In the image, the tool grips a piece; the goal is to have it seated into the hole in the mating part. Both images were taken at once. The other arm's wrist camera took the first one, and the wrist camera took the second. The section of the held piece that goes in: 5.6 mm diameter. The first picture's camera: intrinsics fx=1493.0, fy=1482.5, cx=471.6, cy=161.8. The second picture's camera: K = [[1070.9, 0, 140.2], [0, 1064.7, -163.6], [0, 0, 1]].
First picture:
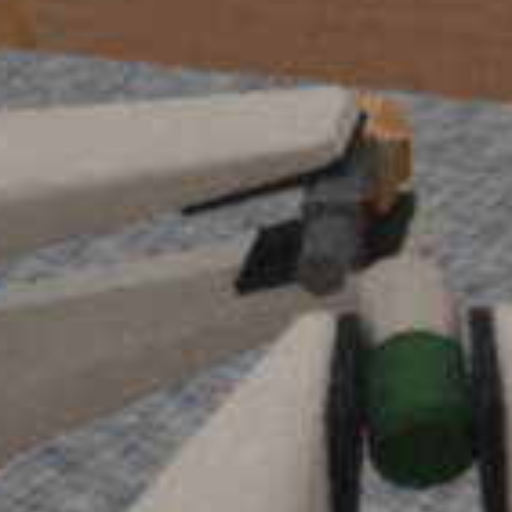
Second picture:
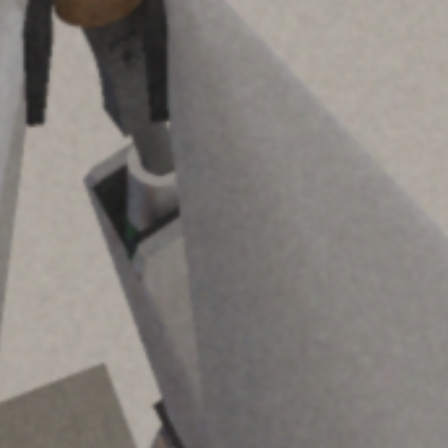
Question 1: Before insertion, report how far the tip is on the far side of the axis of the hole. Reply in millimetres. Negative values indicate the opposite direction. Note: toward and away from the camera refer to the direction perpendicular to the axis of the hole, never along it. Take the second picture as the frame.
-9.4
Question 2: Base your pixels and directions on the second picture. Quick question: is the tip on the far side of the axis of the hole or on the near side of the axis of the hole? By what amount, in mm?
near side, 9.4 mm
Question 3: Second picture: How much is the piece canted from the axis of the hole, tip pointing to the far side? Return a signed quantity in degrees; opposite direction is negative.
-1
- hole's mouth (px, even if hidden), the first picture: (403, 296)
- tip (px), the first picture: (320, 274)
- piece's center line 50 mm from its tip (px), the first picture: (363, 138)
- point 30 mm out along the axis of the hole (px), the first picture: (381, 147)
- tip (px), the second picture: (160, 160)
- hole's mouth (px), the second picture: (158, 160)
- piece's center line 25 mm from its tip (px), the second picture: (116, 37)
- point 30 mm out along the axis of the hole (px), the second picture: (164, 23)
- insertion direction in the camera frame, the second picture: [-0.02, 0.84, 0.54]
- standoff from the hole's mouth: 11.2 mm
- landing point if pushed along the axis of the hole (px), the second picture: (157, 208)
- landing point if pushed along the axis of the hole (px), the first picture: (325, 337)
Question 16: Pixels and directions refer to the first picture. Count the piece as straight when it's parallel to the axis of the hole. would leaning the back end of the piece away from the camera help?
no
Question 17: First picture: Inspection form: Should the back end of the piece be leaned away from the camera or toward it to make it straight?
The back end should be leaned 14° toward the camera.
